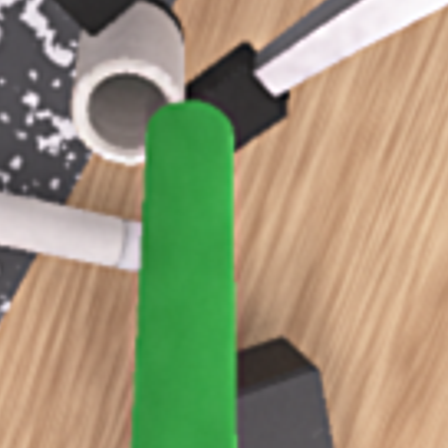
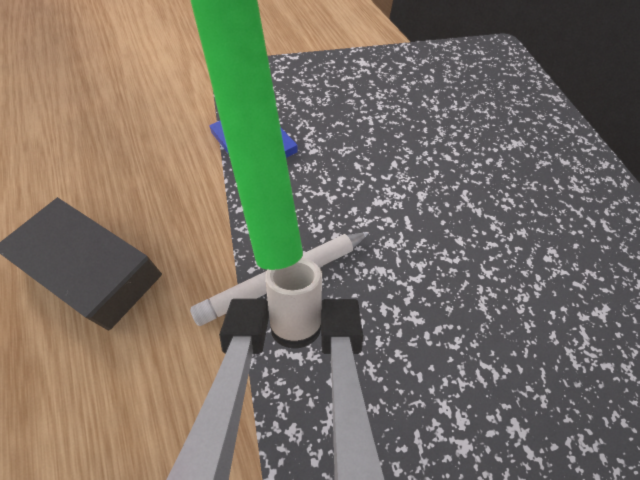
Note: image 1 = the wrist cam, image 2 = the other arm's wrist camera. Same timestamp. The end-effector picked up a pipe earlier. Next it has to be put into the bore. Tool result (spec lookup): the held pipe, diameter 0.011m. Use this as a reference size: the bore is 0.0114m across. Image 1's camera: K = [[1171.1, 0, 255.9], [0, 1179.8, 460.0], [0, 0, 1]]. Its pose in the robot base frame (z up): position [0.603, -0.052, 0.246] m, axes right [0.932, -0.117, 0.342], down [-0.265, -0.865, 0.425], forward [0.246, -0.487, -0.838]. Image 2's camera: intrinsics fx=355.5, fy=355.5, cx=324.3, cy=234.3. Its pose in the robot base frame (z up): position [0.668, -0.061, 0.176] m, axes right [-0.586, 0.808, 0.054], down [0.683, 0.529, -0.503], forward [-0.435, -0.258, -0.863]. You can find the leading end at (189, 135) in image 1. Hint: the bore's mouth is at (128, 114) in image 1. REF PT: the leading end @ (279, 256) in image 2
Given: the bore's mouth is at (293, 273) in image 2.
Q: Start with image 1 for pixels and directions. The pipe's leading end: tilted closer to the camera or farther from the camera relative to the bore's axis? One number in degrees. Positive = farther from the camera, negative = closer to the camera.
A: -12
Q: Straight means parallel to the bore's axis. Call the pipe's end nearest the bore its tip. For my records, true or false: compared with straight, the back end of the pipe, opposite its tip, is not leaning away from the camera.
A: False
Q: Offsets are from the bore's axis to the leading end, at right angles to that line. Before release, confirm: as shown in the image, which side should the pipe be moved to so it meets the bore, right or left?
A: Left
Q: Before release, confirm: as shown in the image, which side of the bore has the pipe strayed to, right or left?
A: Right
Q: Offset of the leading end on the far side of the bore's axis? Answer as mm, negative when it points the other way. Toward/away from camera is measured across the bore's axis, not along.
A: -5
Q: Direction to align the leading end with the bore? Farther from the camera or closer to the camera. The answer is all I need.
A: Farther
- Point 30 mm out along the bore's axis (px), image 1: (120, 241)
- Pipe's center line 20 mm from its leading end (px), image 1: (187, 254)
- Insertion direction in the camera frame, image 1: [-0.05, -0.70, 0.71]
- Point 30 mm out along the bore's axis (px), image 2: (289, 173)
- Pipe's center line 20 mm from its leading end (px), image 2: (261, 173)
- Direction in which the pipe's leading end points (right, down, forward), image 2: [0.13, 0.89, 0.44]
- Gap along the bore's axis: 13 mm
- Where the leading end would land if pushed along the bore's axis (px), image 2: (282, 297)
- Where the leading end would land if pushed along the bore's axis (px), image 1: (188, 85)
